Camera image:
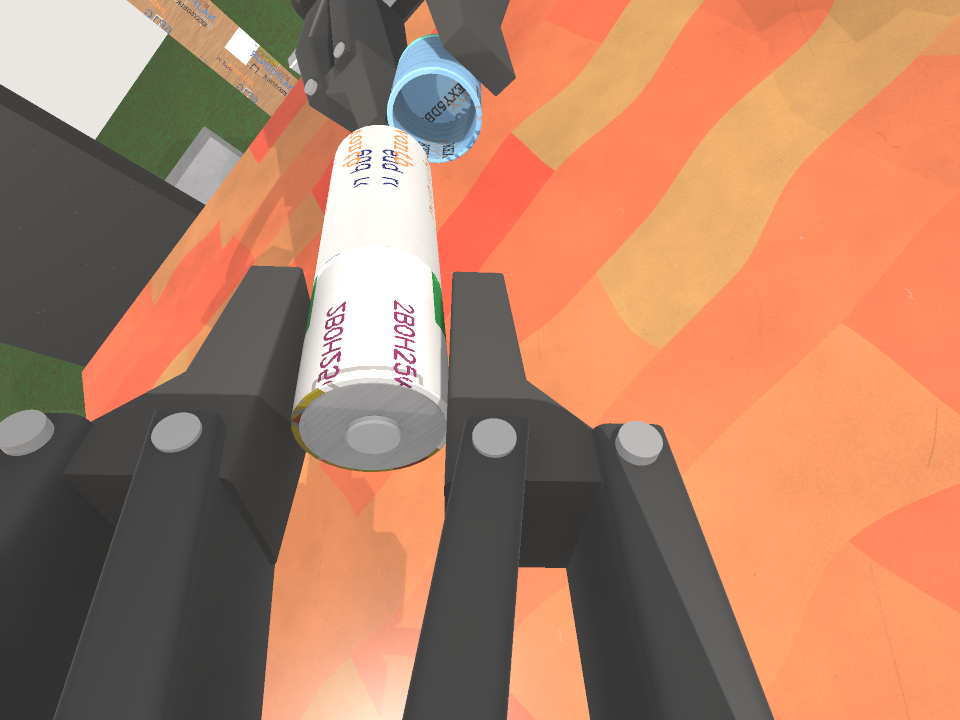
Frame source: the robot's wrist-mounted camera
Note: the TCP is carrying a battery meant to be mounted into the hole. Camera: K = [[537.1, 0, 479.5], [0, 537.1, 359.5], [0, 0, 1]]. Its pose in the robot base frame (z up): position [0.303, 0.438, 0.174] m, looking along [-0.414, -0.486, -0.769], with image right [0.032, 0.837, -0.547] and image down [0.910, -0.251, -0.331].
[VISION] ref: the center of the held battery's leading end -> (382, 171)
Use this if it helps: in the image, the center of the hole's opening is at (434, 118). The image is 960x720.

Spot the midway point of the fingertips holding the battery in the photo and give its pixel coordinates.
(384, 325)
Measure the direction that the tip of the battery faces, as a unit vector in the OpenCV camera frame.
[-0.11, -0.72, 0.68]
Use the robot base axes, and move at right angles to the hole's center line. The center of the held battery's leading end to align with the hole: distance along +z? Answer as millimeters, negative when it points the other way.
-6.7
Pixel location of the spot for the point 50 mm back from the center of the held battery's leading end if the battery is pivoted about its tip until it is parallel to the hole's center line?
(346, 329)
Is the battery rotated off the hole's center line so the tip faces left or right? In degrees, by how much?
Left, 5 degrees
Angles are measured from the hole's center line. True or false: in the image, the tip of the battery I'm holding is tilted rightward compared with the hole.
False
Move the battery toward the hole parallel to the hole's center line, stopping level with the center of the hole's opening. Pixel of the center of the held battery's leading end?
(396, 112)
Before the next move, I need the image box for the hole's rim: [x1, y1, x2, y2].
[392, 73, 476, 158]
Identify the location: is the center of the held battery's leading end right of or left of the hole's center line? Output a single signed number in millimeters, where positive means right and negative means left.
-9.9
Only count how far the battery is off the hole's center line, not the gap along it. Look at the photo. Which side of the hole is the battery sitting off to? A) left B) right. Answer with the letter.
A
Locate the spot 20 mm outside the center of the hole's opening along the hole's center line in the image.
(430, 154)
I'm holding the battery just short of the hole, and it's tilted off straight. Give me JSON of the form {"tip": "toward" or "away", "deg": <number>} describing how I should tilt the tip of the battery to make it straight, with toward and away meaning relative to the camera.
{"tip": "toward", "deg": 2}
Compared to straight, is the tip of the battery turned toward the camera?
No
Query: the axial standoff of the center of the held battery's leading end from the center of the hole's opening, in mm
31.5 mm
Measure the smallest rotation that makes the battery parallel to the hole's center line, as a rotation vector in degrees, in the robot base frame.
[2, -3, -5]
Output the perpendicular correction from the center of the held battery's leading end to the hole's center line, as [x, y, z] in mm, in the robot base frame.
[0.8, 7.3, -6.7]
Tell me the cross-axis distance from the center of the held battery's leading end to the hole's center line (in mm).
10.0 mm
